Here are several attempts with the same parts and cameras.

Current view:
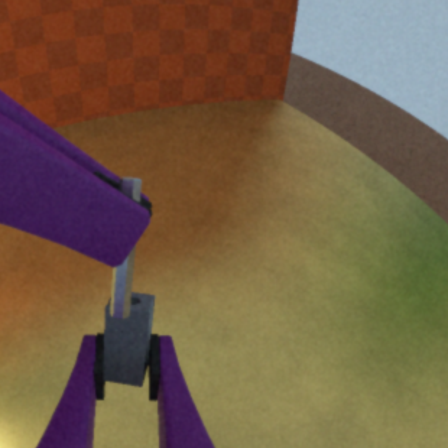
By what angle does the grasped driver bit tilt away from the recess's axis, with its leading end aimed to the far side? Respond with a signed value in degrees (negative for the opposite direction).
-2

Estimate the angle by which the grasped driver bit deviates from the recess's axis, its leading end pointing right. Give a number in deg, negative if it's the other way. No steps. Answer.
-1

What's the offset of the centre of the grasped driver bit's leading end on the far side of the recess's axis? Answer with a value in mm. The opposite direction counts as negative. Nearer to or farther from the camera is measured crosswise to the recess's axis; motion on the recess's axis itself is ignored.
-11

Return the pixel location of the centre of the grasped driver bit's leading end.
(119, 315)

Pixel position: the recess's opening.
(131, 300)

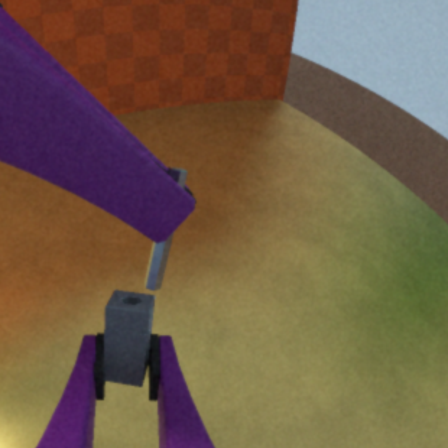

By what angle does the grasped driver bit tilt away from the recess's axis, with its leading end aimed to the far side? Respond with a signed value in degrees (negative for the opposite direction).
2

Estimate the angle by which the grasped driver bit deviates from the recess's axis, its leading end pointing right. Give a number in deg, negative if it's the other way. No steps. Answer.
-7

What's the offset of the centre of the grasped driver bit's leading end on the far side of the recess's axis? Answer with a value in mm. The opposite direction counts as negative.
3

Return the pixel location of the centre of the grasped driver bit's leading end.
(152, 287)

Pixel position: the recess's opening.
(131, 300)

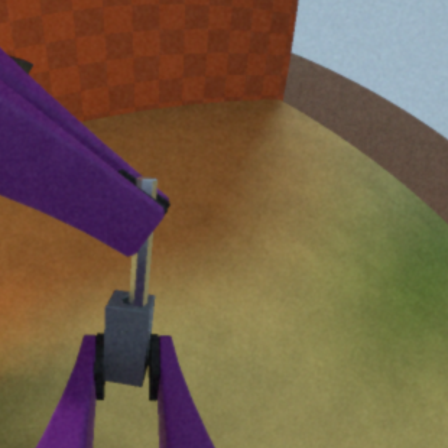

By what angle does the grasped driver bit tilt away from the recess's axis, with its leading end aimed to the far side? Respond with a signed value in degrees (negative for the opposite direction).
0

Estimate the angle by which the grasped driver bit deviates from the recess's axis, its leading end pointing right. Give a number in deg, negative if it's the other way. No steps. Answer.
0

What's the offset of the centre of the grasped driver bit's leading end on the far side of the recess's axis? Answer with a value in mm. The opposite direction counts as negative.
-2

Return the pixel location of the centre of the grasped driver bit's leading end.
(138, 303)

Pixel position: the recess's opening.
(131, 300)
